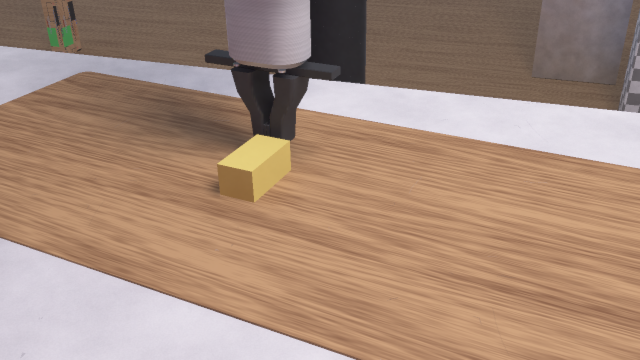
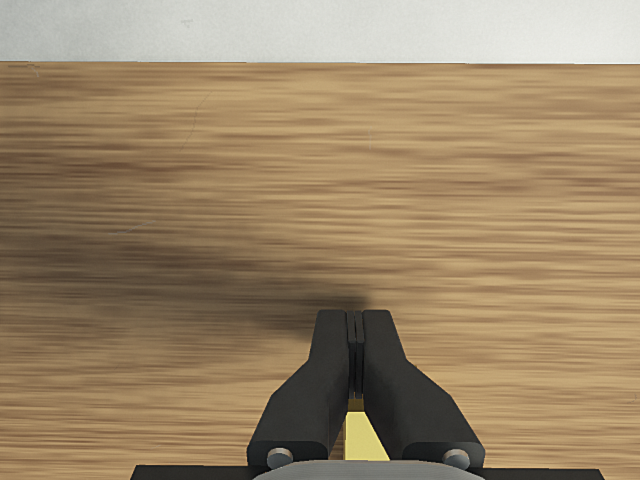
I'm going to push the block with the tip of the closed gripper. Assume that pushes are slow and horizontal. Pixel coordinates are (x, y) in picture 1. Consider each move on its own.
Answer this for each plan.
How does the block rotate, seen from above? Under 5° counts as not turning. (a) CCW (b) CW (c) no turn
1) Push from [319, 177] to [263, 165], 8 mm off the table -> a
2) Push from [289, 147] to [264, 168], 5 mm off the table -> c
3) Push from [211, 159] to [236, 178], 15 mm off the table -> a
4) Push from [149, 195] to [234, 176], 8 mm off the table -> a
